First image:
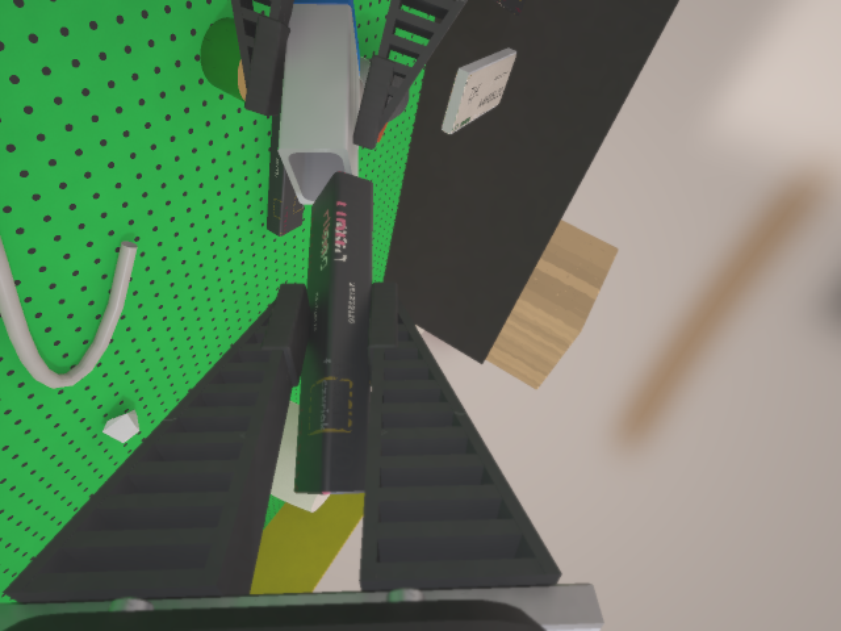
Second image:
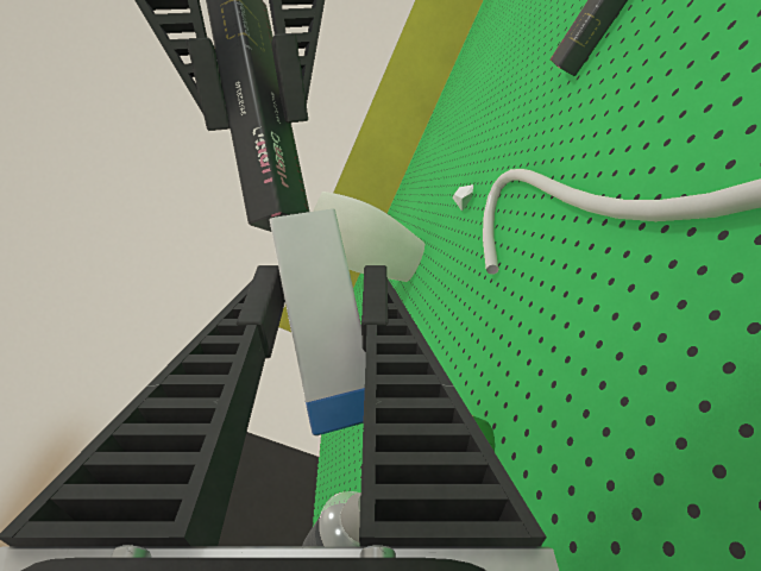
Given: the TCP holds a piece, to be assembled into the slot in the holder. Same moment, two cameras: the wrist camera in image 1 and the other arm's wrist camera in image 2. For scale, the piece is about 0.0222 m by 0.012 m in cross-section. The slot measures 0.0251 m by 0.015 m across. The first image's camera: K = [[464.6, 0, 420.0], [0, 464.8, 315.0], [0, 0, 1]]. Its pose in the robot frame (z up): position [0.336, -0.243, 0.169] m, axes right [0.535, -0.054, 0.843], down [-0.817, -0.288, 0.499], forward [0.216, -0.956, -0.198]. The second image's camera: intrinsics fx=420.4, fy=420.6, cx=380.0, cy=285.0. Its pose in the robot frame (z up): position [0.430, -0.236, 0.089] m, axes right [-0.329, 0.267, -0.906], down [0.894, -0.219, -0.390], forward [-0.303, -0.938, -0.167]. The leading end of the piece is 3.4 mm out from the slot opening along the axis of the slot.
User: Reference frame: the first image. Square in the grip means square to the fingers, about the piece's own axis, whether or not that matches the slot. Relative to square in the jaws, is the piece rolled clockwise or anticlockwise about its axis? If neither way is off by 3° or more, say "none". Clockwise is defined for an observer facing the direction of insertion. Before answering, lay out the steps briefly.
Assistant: Across its tip, its midline runs from [323, 189] to [358, 199]
Square in the fingers, that would run from [322, 194] to [360, 194]
So it's rolled about 29° clockwise
So: clockwise
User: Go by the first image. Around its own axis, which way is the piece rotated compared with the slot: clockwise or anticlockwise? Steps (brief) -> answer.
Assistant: Across its tip, its midline runs from [323, 189] to [358, 199]
Matched to the slot, that would run from [322, 194] to [360, 194]
So it's rolled about 29° clockwise
So: clockwise
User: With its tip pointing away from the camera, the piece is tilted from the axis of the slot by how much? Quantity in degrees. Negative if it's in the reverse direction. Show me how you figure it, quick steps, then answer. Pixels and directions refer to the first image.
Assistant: If it were straight, the piece would be seen about 59° from end-on
It's seen about 57° from end-on
Its rear end leans 59 - 57 = 2° nearer to the camera, so its tip points further from the camera
So: +2
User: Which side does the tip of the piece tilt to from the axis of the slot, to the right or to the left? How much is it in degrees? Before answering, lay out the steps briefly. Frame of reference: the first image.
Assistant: Tip at [341, 194]
50 mm back along its center line: [335, 356]
If it were straight, that would be at [336, 358]
The difference has a component of 1.6 px to the left
At about 3.79 px/mm, that's 1.6 / 3.79 = 0.4 mm
Its rear end leans asin(0.4 / 50) = 0° that way
So: 0°
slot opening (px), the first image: [321, 179]
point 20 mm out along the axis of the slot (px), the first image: [318, 240]
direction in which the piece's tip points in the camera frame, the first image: [-0.02, -0.94, 0.33]
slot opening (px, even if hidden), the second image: [302, 230]
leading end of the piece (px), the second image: [282, 226]
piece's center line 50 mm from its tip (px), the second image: [253, 82]
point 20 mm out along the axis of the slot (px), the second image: [290, 171]
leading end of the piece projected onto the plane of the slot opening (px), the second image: [284, 236]
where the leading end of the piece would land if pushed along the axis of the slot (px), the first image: [341, 184]
